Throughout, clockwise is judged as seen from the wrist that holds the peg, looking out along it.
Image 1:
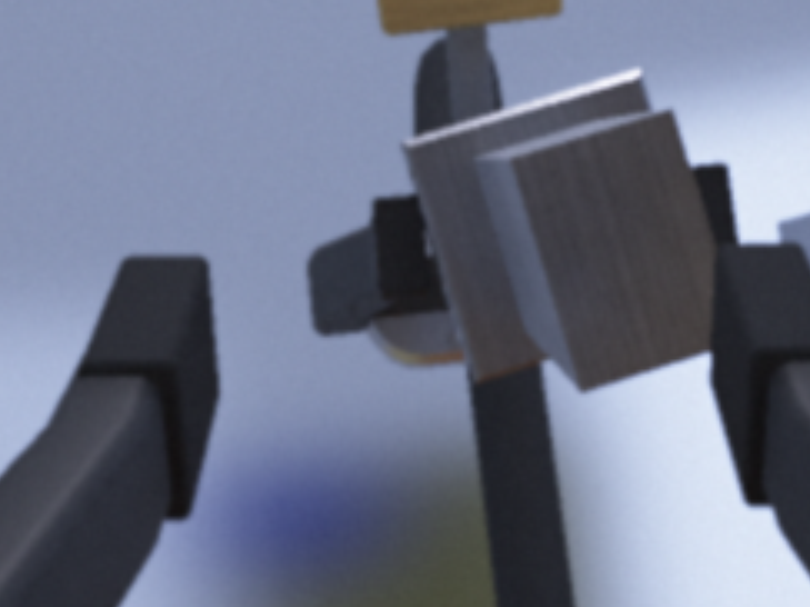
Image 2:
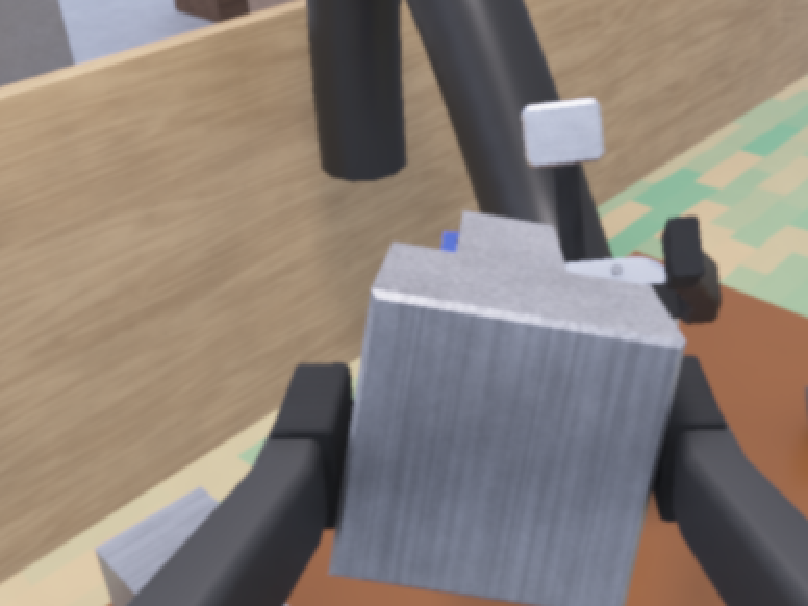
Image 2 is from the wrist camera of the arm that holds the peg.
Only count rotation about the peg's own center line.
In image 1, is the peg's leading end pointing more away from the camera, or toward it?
Toward

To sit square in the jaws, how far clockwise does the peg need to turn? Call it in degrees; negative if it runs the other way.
-11
